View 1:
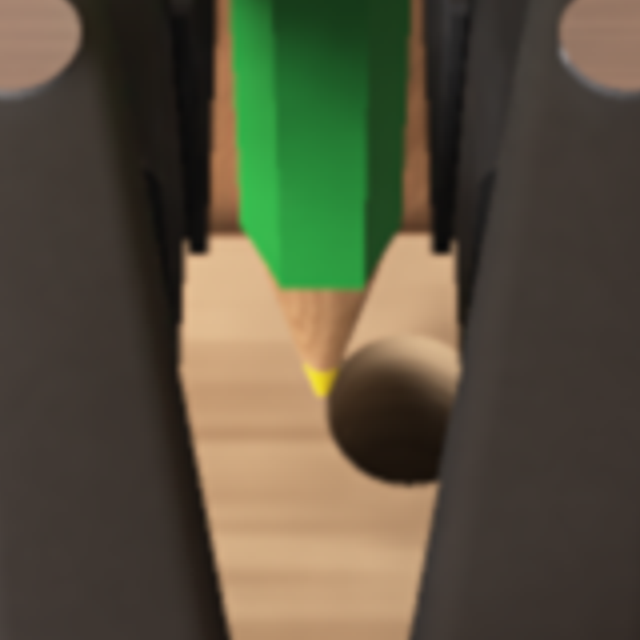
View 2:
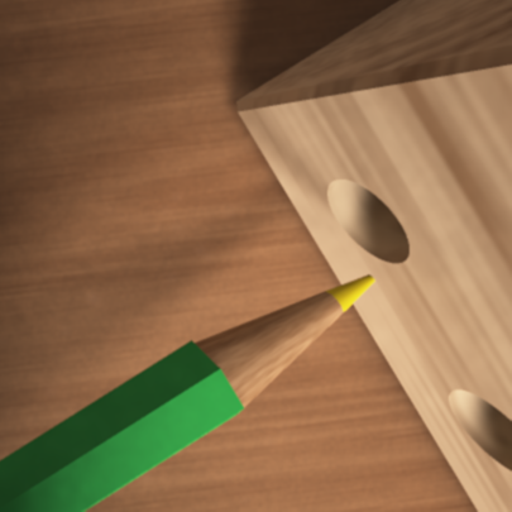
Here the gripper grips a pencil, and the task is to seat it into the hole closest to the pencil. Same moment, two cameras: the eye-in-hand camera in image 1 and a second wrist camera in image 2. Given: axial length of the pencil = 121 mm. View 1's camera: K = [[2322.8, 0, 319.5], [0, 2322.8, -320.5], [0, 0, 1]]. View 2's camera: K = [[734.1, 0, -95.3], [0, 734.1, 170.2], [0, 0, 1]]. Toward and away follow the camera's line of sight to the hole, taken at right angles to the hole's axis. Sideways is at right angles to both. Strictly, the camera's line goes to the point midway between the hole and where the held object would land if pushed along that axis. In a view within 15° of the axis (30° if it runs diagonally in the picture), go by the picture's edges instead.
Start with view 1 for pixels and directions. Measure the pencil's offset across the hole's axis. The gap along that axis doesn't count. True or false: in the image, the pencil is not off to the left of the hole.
False
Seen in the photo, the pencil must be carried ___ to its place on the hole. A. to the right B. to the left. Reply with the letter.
A
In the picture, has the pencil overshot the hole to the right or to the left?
It has overshot to the left.
